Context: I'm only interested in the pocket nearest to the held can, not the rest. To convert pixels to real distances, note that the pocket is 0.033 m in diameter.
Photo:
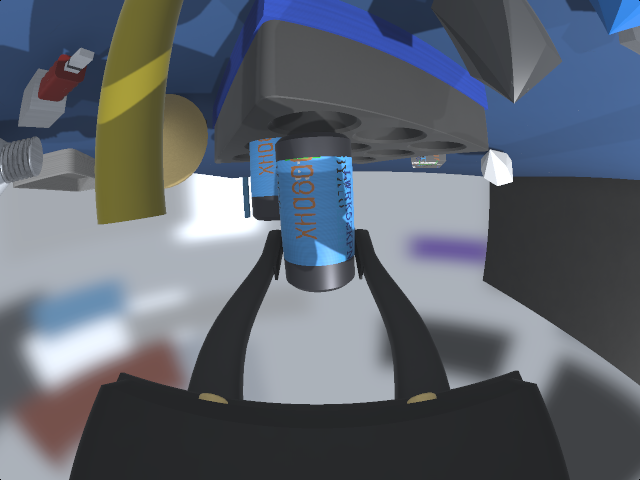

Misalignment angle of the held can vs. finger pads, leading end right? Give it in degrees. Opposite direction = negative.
-3

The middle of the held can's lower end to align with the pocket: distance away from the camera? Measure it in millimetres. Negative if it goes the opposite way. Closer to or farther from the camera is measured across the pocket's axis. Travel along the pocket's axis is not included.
-4.1

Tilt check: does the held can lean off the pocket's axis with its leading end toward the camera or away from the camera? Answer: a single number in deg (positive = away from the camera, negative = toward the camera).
-4

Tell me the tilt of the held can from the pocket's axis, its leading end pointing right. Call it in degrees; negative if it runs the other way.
-1
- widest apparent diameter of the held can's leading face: 66 px
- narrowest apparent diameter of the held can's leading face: 9 px
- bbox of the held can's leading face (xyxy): [279, 132, 345, 142]
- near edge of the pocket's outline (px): [314, 112]
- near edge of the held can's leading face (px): [312, 132]
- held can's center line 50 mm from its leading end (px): [319, 257]
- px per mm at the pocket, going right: 2.6
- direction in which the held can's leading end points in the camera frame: [-0.05, -0.96, -0.26]
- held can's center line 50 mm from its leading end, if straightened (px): [317, 259]
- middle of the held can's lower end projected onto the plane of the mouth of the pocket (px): [312, 128]
